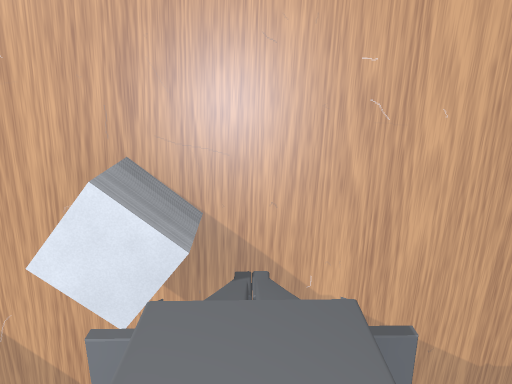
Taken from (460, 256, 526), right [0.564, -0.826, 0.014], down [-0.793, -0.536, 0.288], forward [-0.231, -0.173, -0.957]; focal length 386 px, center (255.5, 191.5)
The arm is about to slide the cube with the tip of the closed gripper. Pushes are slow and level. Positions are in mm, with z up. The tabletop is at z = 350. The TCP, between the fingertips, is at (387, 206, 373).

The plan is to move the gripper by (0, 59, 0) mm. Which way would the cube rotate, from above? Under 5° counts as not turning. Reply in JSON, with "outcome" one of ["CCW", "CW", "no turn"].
{"outcome": "CCW"}

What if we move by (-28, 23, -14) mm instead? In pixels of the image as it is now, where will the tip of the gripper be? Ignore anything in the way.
(179, 288)
